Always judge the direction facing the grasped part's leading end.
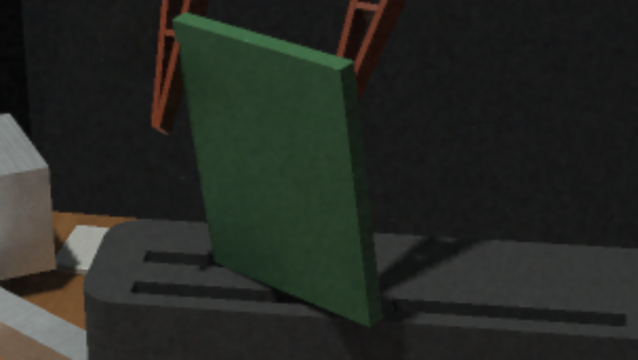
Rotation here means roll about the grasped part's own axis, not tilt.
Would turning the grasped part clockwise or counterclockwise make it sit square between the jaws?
clockwise
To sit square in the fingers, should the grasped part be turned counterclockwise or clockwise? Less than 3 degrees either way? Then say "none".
clockwise
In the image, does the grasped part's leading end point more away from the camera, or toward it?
away
